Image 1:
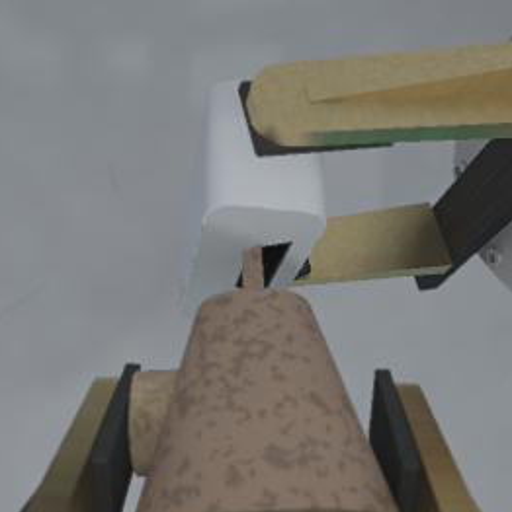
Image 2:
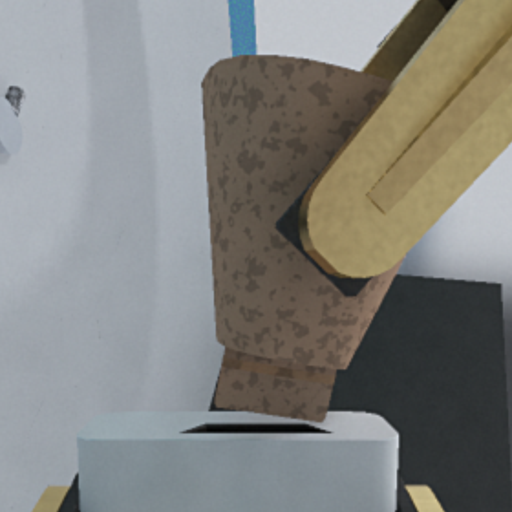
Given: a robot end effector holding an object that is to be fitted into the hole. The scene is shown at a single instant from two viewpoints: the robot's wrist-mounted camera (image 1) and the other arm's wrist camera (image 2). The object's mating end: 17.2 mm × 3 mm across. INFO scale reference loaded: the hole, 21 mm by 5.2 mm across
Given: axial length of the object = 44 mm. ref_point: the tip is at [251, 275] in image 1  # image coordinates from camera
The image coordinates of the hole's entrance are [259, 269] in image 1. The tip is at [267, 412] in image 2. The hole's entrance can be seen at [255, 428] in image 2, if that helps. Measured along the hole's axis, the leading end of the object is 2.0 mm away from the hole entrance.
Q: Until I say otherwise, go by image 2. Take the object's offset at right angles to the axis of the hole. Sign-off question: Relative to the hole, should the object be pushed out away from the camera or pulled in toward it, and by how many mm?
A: In toward the camera, 1.8 mm

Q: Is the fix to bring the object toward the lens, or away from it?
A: Toward the lens, 1.8 mm.

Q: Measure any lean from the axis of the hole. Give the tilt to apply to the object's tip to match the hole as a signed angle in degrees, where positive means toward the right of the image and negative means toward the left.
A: +11°

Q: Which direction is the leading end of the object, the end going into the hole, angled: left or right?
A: left

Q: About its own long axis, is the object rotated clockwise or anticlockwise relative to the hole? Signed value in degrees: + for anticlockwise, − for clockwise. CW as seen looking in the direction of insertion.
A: 11
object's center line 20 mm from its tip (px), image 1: [257, 384]
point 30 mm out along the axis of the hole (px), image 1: [261, 449]
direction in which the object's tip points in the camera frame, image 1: [-0.05, -0.81, 0.58]
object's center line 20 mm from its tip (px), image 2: [295, 279]
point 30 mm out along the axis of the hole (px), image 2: [256, 218]
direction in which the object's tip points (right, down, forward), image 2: [-0.19, 0.97, 0.16]
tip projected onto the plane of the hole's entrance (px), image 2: [267, 425]
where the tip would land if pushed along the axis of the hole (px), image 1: [251, 264]
